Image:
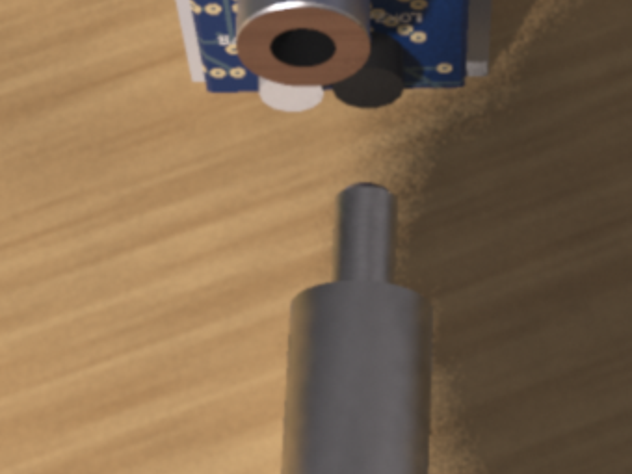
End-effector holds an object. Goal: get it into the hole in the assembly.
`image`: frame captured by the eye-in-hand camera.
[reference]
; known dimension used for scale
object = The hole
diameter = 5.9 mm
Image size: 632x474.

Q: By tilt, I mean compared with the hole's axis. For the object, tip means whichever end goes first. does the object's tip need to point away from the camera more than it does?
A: yes
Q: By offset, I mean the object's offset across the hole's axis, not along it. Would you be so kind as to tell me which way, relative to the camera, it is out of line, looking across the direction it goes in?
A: Away from the camera
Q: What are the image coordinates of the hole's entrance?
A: (303, 47)
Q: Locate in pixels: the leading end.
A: (366, 192)
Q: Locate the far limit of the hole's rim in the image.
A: (303, 67)
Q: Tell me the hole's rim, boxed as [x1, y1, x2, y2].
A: [269, 27, 336, 67]
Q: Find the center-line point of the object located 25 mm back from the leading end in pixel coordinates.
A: (355, 466)
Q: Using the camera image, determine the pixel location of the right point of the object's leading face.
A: (388, 193)
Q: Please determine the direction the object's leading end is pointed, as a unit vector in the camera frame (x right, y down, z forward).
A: [0.04, -0.95, 0.31]
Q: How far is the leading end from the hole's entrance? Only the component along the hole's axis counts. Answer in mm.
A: 14 mm
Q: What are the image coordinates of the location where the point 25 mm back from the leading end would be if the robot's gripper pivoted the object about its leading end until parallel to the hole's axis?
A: (367, 458)
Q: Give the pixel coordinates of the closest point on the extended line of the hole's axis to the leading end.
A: (301, 180)
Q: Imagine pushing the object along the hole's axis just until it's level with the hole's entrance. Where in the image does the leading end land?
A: (366, 60)
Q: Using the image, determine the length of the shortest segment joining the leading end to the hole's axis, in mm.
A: 6 mm
